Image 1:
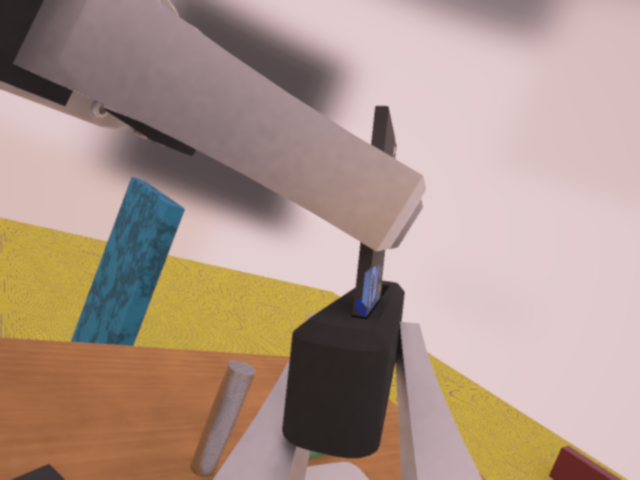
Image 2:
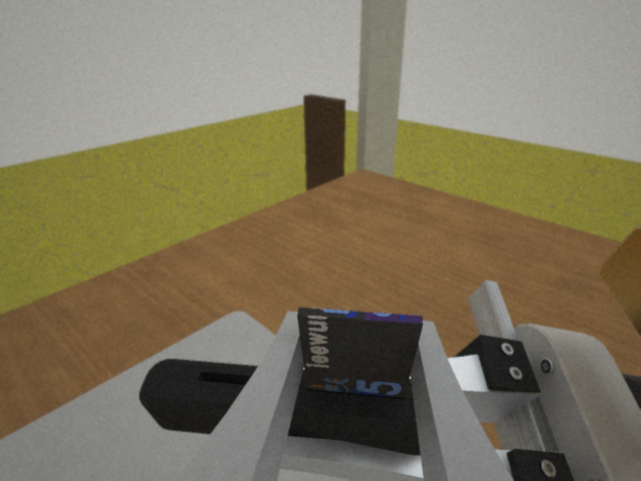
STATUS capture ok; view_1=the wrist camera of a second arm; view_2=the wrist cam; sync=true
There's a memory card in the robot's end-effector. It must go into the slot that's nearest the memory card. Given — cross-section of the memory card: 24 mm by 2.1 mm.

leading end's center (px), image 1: [368, 305]
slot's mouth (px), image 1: [368, 306]
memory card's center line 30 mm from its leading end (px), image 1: [386, 138]
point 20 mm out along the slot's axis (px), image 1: [380, 195]
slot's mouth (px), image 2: [355, 389]
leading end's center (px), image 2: [355, 389]
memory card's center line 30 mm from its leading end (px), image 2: [359, 321]
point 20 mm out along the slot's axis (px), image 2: [357, 348]
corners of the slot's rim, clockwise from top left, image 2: [307, 380], [405, 389], [405, 399], [305, 390]
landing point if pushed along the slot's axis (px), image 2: [355, 389]
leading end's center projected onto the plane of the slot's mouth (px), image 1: [368, 306]
